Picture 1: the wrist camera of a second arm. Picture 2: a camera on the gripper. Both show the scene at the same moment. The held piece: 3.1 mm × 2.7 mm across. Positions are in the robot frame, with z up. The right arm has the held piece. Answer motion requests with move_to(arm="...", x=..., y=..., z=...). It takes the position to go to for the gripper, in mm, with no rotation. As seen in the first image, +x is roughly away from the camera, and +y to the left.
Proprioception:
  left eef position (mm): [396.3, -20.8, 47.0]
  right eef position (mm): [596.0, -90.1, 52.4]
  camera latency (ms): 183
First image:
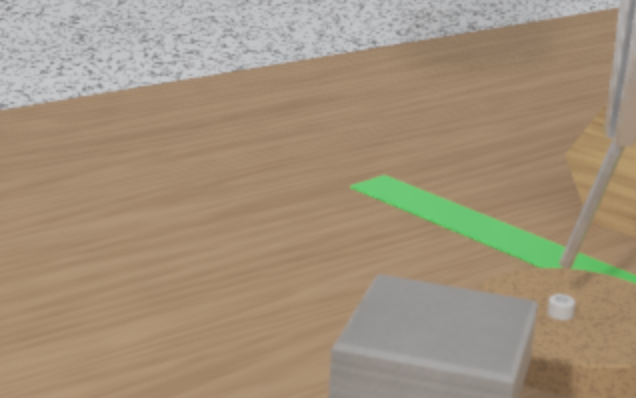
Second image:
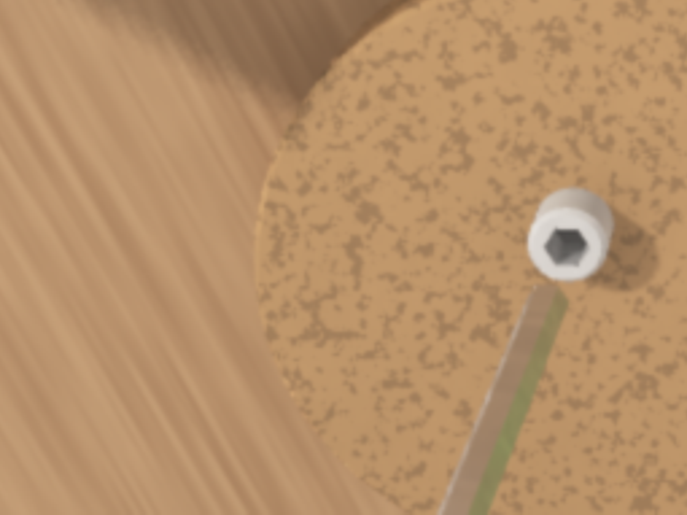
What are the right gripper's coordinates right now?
[596.0, -90.1, 52.4]
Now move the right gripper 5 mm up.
move_to(arm="right", x=596.0, y=-90.1, z=57.4)
